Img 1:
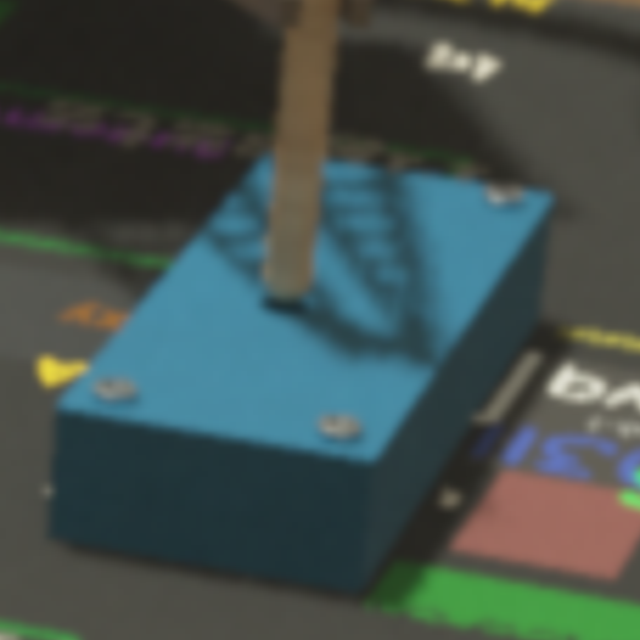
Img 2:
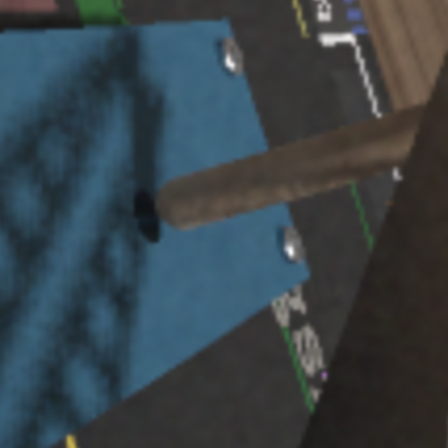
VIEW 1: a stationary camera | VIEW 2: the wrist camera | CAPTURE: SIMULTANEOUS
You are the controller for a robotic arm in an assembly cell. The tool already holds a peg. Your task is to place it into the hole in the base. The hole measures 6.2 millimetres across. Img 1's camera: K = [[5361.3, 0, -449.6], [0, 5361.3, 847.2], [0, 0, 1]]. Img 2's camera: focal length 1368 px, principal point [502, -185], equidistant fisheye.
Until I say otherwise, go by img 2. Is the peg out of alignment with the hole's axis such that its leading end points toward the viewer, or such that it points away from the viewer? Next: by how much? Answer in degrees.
0.0 degrees

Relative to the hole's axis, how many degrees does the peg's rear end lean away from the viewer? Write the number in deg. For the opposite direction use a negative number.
0.0

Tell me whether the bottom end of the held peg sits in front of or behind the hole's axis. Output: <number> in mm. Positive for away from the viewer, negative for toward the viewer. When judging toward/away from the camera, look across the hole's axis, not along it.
+0.7
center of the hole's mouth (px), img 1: [284, 305]
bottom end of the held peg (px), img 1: [286, 298]
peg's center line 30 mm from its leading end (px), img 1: [308, 62]
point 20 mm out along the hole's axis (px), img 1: [298, 150]
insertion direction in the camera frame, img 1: [-0.02, 0.89, 0.45]
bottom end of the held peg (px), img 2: [159, 209]
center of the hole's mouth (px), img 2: [147, 216]
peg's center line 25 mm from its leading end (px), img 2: [366, 149]
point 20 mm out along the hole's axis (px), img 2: [311, 169]
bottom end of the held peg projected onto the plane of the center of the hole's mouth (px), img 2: [149, 212]
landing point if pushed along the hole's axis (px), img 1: [285, 308]
